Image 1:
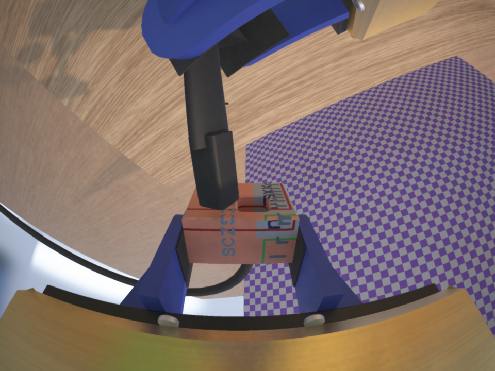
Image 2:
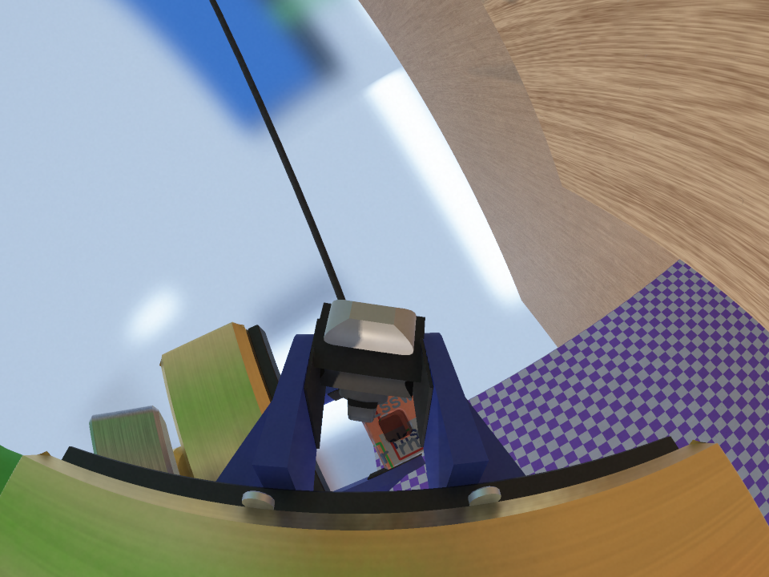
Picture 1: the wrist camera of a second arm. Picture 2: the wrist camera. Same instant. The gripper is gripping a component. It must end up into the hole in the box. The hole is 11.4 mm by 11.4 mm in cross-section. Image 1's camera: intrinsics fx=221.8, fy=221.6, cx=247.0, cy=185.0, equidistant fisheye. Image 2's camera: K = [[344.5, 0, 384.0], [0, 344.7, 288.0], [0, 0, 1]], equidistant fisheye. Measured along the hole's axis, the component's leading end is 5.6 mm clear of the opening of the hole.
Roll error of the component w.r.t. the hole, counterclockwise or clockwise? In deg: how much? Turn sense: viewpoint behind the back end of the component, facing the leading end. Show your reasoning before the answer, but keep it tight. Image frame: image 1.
Across its leading end, its midline runs from (208, 199) to (231, 204)
Matched to the hole, that would run from (204, 203) to (234, 200)
So it's rolled about 33° clockwise
Answer: 33° clockwise

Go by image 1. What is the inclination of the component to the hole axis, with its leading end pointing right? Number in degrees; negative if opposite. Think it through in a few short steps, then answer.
Leading end at (219, 202)
30 mm back along its center line: (206, 103)
If it were straight, that would be at (216, 102)
The difference has a component of 10.7 px left
At about 3.61 px/mm, that's 10.7 / 3.61 = 3.0 mm
Its back end leans asin(3.0 / 30) = 6° that way, so its leading end points right
Answer: 6

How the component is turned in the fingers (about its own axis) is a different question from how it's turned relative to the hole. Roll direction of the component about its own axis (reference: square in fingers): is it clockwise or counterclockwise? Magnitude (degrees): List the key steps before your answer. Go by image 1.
Across its leading end, its midline runs from (208, 199) to (231, 204)
Square in the fingers, that would run from (206, 200) to (233, 203)
So it's rolled about 9° clockwise
Answer: 9° clockwise

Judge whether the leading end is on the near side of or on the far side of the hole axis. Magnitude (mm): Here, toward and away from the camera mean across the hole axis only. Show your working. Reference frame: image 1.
Leading end at (219, 202), hole at (253, 203)
Gap along the axis ≈ 5.6 mm
Pushed straight in, it lands at (220, 217)
Its miss has a component of 13.9 px to the near side
Scale that way ≈ 1.47 px/mm
Offset = 13.9 / 1.47 = 9.5 mm
Answer: 9.5 mm to the near side

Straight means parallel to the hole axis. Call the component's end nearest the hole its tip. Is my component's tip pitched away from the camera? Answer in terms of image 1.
No.
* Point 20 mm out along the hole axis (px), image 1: (254, 149)
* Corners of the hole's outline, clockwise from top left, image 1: (237, 196), (267, 196), (270, 210), (237, 211)
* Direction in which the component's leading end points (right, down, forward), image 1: [0.09, 0.94, 0.34]
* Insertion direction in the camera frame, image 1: [-0.01, 0.91, 0.40]
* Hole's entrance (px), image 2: (395, 425)
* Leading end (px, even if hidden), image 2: (362, 409)
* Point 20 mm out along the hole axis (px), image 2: (401, 420)
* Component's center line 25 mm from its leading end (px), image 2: (364, 390)
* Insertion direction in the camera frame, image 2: [-0.07, 0.47, 0.88]
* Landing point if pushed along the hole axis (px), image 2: (361, 411)

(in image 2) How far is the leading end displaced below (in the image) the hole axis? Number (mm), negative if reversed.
-5.8

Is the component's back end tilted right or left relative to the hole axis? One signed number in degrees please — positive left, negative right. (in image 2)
-1

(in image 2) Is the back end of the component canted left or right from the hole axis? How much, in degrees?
1° right
